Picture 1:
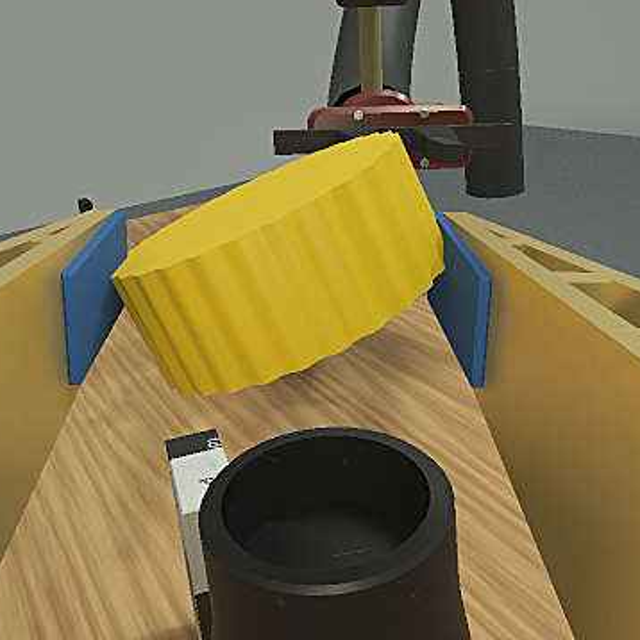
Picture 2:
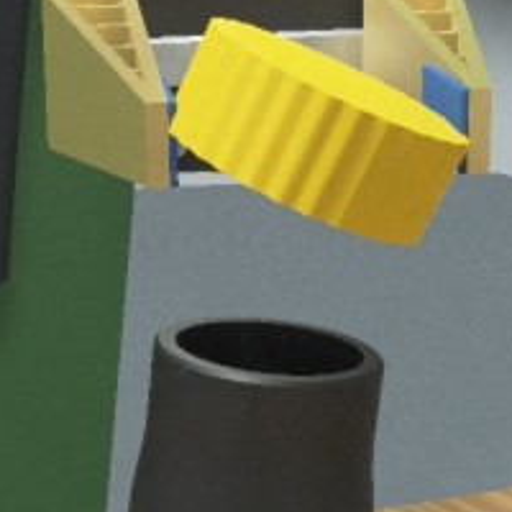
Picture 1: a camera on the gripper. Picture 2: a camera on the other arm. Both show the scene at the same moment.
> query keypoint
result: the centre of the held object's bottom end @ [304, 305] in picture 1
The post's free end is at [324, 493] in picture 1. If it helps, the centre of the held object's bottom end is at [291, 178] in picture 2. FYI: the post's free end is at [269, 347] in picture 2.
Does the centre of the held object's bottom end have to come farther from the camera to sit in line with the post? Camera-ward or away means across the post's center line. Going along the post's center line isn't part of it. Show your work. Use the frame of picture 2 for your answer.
Picture 2: lower end at [291, 178], post at [269, 347]
Picture 1: lower end at [304, 305], post at [324, 493]
Let g be the gap along the axis, d the offset away from picture 2's camera, and s the offset to the right in picture 2
s ≈ 0.7 mm
In picture 2 it looks 31.0 mm out along the axis: 0.96 g + 0.27 d = 31.0
In picture 1 it looks 29.6 mm out along the axis: 0.81 g - 0.58 d + 0.11 s = 29.6
Solving: g = 33.5 mm, d = -4.2 mm
=> yes

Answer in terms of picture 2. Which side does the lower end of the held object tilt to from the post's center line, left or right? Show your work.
Lower end at [291, 178]
10 mm back along its center line: [316, 129]
If it were straight, that would be at [298, 124]
The difference has a component of 18.7 px right
At about 5.57 px/mm, that's 18.7 / 5.57 = 3.4 mm
Its tail end leans asin(3.4 / 10) = 20° that way, so its lower end points left
=> left

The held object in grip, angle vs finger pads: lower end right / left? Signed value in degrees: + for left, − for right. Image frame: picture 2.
+26
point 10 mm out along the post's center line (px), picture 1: [318, 443]
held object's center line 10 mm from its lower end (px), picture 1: [278, 253]
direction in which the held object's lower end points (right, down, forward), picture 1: [0.43, 0.89, 0.18]
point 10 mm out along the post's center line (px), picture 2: [274, 296]
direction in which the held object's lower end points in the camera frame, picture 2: [-0.40, 0.86, 0.33]
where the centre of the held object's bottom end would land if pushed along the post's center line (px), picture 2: [271, 353]
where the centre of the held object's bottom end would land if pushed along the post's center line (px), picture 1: [323, 478]
